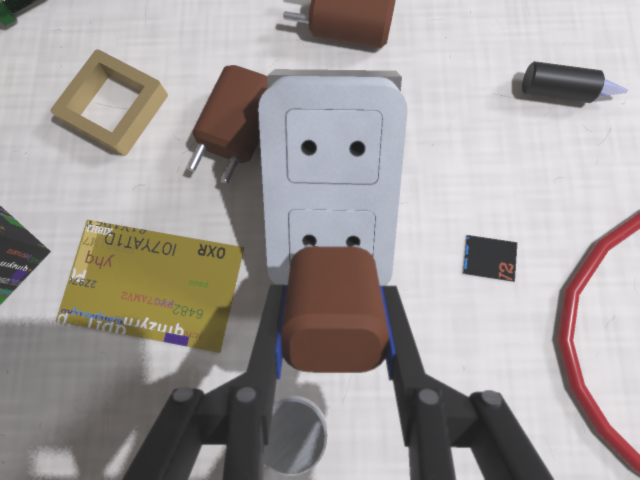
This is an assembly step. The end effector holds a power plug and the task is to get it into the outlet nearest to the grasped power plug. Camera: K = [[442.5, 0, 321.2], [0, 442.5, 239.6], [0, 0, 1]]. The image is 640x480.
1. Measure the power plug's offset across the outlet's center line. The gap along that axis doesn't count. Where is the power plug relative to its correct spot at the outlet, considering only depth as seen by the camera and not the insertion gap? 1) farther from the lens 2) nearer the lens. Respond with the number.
2
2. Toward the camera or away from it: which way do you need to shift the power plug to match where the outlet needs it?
Away
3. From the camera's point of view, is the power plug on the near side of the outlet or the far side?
The near side.
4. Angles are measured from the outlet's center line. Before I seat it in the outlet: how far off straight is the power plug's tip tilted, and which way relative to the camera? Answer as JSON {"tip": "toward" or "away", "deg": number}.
{"tip": "toward", "deg": 2}
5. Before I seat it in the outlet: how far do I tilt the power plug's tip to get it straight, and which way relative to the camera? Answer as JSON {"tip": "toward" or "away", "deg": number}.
{"tip": "away", "deg": 2}
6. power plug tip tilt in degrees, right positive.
-2
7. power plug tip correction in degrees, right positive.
2
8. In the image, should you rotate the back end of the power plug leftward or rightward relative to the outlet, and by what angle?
Leftward, 2°
